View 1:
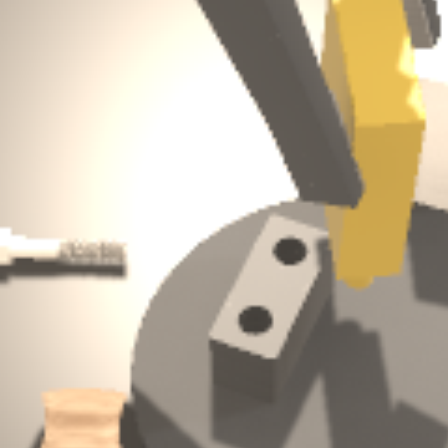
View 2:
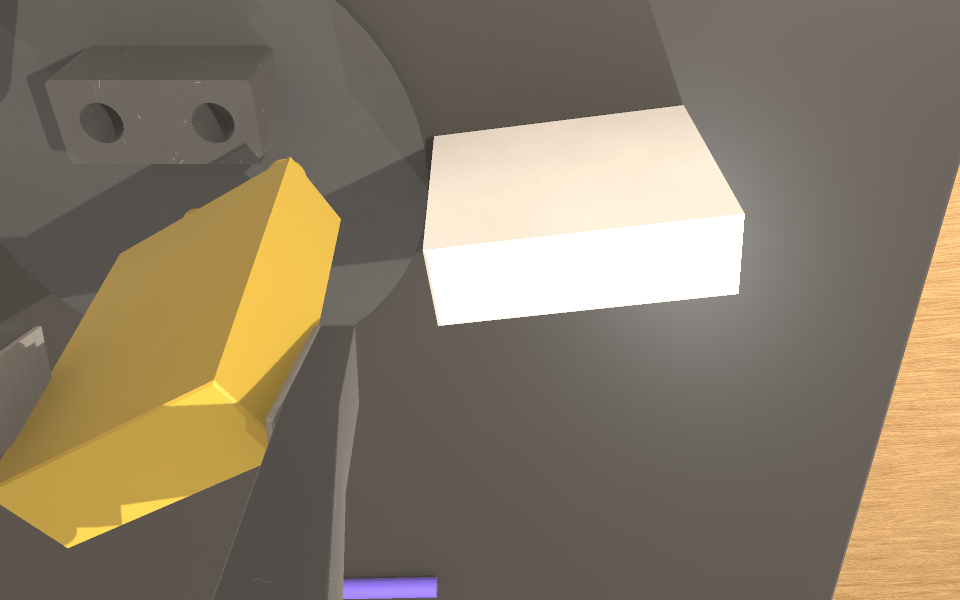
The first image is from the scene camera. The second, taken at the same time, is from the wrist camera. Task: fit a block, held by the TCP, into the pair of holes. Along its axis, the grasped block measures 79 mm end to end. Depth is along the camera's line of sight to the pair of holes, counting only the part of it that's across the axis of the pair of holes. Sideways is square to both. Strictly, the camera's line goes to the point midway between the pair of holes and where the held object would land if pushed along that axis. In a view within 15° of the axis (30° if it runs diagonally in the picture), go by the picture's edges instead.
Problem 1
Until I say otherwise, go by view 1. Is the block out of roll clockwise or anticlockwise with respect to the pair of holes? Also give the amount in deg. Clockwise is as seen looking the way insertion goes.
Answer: Anticlockwise, 30 degrees

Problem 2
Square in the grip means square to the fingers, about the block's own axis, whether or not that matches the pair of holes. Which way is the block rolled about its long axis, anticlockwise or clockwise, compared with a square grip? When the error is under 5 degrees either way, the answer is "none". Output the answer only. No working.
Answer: Anticlockwise

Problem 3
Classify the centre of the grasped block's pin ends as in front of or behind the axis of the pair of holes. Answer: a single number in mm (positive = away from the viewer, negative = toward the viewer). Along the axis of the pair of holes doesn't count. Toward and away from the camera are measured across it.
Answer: +11

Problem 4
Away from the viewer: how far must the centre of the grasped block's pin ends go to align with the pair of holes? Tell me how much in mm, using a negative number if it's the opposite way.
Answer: -11

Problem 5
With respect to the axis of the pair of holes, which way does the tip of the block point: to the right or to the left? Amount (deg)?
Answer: Left, 3 degrees

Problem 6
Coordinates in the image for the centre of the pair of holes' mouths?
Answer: (272, 285)

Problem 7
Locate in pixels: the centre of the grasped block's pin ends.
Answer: (351, 240)

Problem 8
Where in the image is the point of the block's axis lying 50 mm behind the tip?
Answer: (366, 123)

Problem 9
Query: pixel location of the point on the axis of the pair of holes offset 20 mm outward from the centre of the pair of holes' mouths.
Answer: (272, 242)

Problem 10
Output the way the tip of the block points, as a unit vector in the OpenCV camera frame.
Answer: [-0.03, 0.49, 0.87]

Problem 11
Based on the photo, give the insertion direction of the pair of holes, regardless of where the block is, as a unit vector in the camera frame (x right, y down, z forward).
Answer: [0.02, 0.49, 0.87]

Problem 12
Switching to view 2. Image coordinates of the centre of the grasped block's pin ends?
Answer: (244, 199)

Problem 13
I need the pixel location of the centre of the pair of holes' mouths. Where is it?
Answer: (157, 123)

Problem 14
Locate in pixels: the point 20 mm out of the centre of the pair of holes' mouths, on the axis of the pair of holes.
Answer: (125, 163)

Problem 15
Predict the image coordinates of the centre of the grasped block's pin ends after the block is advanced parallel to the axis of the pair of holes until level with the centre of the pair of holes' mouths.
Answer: (250, 186)

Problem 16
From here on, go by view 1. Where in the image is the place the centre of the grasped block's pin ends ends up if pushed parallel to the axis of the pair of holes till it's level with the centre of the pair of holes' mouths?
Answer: (350, 253)

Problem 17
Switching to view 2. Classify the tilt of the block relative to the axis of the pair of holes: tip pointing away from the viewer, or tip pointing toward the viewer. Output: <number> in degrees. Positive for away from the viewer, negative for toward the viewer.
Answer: -1
